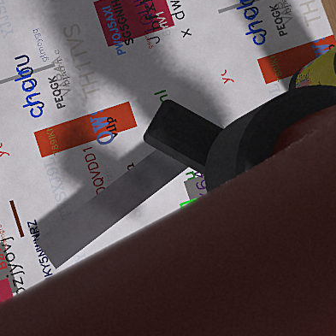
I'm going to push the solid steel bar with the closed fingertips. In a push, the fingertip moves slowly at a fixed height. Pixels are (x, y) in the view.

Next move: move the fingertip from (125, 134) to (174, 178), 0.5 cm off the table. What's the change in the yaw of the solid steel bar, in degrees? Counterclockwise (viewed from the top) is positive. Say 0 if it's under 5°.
-23
